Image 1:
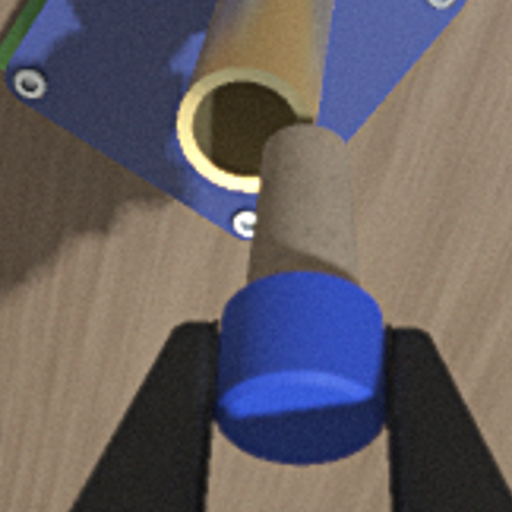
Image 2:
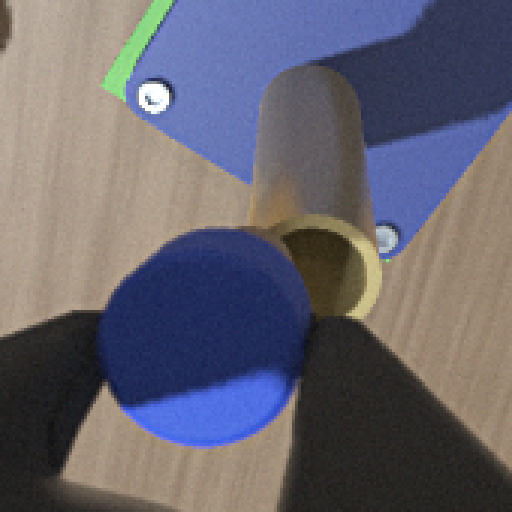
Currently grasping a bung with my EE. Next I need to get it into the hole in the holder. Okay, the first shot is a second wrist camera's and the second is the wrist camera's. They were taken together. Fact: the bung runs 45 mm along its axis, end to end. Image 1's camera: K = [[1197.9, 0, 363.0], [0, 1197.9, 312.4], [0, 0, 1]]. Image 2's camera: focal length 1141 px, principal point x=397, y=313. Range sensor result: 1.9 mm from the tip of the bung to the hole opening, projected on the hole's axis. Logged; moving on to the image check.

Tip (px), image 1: x=305, y=156
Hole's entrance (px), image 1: x=246, y=131
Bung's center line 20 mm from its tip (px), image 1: x=303, y=265
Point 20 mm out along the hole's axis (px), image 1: x=228, y=204
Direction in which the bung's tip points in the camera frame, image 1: [-0.01, -0.80, 0.60]
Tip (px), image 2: x=249, y=269
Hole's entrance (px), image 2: x=312, y=277
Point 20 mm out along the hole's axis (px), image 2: x=314, y=352
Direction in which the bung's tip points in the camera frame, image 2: [-0.02, -0.22, 0.98]
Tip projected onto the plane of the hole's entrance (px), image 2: x=250, y=263
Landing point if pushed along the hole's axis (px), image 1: x=306, y=149
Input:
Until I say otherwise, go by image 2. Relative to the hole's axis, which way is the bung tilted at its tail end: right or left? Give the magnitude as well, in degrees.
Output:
Left, 4°
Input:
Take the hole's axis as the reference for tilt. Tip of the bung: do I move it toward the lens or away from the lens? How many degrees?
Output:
Toward the lens, 16°
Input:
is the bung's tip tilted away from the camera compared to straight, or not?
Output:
yes
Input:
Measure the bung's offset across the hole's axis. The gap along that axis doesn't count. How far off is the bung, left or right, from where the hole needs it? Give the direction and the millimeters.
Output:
8.7 mm left
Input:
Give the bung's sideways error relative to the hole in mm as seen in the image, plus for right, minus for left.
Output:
-8.7 mm
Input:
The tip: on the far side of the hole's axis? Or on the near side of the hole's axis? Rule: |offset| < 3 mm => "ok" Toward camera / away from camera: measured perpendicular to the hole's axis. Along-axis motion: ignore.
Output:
ok
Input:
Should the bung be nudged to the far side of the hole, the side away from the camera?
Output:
Yes
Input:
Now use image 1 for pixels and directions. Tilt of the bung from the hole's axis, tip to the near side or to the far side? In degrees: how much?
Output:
Near side, 16°
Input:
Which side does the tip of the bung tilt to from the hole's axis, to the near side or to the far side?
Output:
Near side
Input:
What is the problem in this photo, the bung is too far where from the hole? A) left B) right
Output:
B
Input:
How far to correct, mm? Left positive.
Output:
8.9 mm
